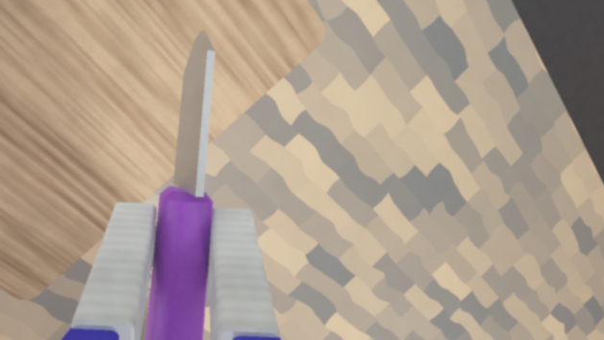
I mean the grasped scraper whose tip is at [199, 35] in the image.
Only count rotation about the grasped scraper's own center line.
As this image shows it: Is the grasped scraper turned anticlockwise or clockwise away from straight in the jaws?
clockwise

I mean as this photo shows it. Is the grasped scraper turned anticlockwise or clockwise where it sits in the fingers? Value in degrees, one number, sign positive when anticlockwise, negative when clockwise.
-13.1
